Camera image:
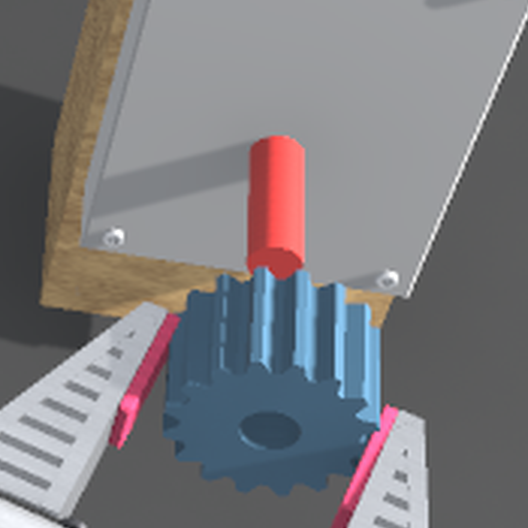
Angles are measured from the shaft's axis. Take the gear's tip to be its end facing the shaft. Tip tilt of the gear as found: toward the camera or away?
As found, the tip is tilted 2° away from the camera.

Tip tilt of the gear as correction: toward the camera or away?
As correction, the tip should be tilted 2° toward the camera.
